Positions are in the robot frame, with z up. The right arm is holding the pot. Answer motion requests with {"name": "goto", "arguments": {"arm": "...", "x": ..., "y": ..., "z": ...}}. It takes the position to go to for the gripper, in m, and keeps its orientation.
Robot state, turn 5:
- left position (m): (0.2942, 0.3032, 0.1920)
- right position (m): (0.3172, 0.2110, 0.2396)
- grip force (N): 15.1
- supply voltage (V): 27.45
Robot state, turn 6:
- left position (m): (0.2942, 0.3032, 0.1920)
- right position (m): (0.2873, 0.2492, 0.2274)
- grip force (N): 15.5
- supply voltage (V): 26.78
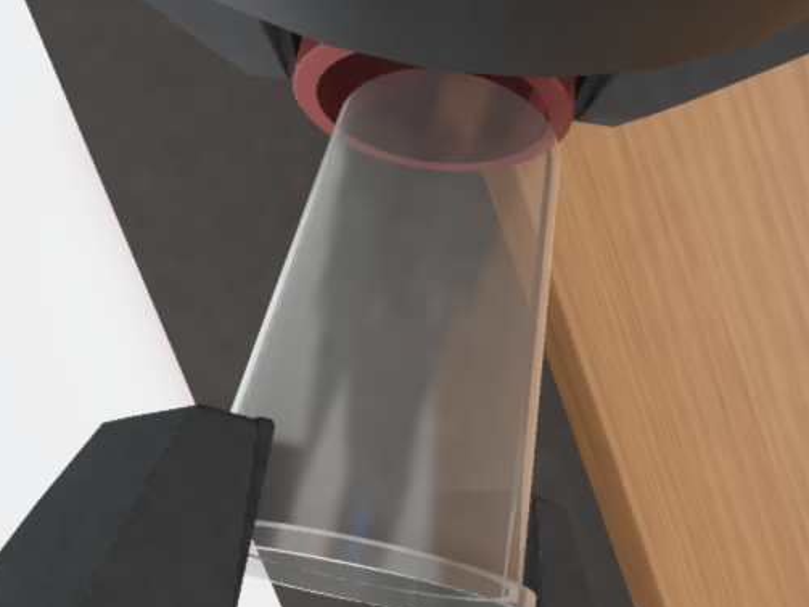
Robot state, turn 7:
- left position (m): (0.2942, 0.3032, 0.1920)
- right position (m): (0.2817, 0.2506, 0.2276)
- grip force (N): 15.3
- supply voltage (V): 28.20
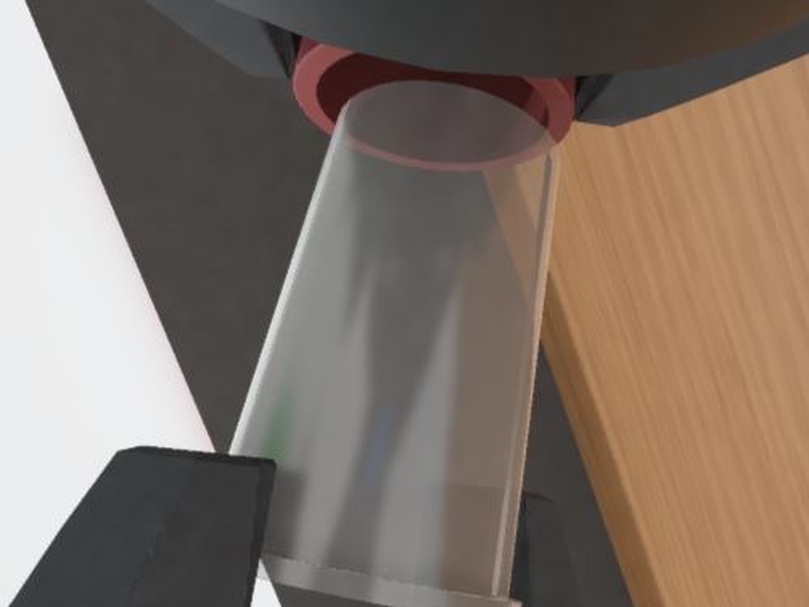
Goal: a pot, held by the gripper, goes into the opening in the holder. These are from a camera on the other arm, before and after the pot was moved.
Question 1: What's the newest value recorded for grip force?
15.3 N
